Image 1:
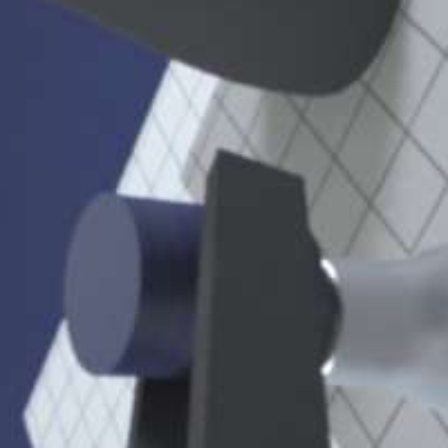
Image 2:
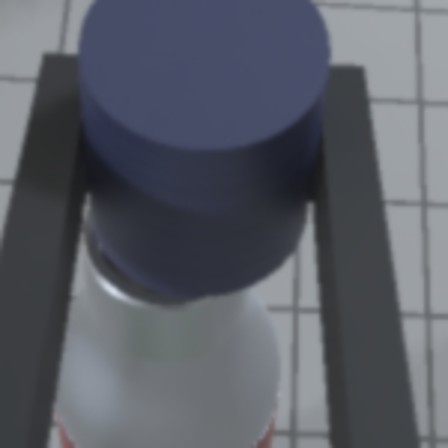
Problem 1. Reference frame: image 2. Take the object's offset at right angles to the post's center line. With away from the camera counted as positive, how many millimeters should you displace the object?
-0.6 mm

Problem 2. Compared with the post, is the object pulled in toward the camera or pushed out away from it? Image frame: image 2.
Pushed out

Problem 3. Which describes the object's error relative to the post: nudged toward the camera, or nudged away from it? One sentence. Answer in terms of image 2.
It's nudged away from the camera.

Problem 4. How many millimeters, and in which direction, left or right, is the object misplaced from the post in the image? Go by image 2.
3.4 mm, right
